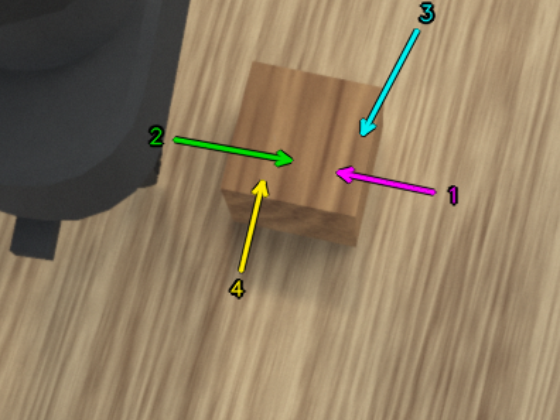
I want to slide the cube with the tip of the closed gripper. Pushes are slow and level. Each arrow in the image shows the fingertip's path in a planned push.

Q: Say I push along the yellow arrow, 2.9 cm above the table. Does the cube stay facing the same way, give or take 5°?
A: No.
